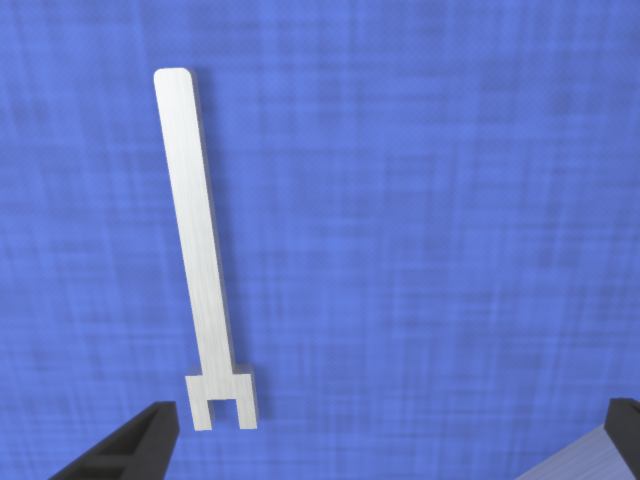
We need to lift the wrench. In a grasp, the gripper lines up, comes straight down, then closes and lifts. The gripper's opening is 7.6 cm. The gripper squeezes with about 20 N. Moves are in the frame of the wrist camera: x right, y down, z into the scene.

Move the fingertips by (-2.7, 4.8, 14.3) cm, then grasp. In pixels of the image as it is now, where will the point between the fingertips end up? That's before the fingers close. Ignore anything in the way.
(288, 407)

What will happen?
The fingers miss it, and close on air.

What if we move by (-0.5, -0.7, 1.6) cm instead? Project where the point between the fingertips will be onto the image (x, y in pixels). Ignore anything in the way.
(356, 352)

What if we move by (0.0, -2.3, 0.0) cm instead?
(390, 287)

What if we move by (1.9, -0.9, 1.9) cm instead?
(464, 340)
